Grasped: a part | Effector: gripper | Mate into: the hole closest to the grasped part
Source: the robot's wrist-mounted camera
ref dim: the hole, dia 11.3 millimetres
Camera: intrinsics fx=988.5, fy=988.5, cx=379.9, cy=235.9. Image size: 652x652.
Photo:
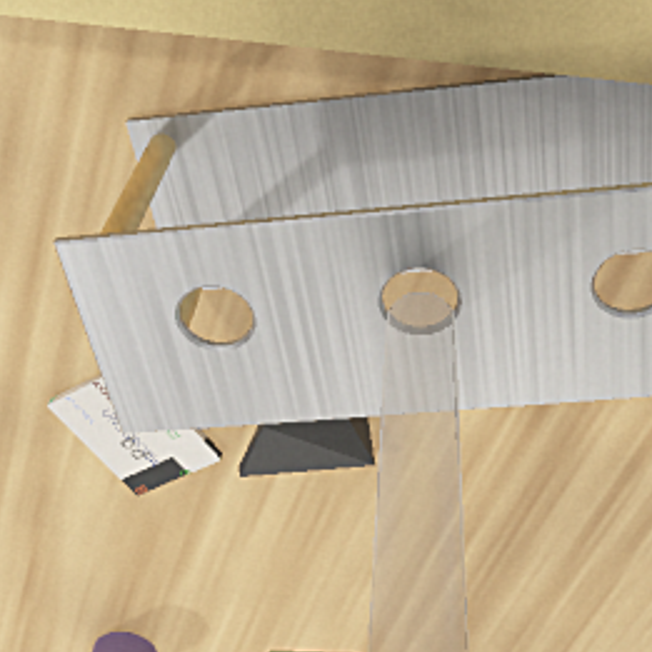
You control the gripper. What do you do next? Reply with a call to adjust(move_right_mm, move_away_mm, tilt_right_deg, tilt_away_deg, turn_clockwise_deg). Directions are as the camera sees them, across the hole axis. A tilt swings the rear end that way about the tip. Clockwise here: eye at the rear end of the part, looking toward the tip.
adjust(-0.2, 0.0, 0, 0, 0)
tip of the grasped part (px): (421, 316)
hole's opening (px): (420, 302)
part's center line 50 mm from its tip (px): (418, 608)
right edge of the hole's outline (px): (457, 302)
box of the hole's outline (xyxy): [382, 270, 457, 332]
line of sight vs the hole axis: 36°
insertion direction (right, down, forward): [0.04, -0.53, 0.85]
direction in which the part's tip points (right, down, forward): [0.04, -0.53, 0.85]
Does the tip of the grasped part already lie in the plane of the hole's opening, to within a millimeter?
no
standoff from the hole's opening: 3.7 mm
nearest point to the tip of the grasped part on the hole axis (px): (419, 317)
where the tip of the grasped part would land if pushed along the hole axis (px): (421, 302)
